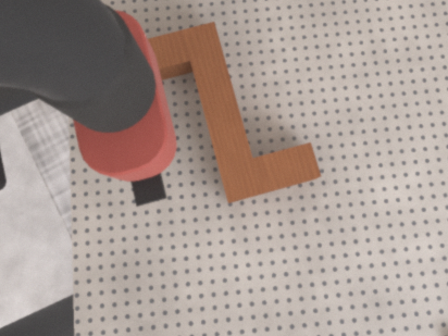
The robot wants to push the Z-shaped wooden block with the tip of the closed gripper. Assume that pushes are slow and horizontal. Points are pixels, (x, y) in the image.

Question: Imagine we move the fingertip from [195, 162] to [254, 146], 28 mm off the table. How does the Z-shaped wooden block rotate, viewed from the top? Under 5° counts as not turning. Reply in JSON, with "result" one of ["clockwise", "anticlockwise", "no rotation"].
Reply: {"result": "anticlockwise"}
